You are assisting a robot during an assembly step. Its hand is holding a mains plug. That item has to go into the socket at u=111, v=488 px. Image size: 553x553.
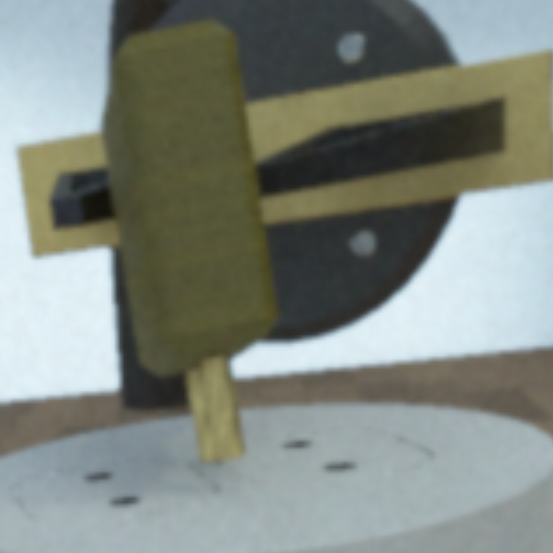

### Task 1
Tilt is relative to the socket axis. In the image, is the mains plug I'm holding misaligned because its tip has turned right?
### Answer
Yes
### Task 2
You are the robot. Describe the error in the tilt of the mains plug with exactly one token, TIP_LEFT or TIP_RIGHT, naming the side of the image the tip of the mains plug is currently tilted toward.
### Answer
TIP_RIGHT
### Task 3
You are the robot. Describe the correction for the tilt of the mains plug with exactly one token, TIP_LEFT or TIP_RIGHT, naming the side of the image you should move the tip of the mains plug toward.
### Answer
TIP_LEFT
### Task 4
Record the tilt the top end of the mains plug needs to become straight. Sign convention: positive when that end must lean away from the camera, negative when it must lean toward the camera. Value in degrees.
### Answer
-12°
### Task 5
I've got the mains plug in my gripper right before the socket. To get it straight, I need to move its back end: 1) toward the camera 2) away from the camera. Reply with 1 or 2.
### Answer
1
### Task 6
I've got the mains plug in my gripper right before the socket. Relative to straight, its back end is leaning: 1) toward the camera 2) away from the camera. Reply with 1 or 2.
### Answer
2
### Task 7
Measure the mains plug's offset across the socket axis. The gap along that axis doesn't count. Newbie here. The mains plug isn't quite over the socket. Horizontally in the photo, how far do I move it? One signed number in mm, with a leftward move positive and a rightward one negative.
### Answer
+17.2 mm
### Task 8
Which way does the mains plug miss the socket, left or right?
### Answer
right
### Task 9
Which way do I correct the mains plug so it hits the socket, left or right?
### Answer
left
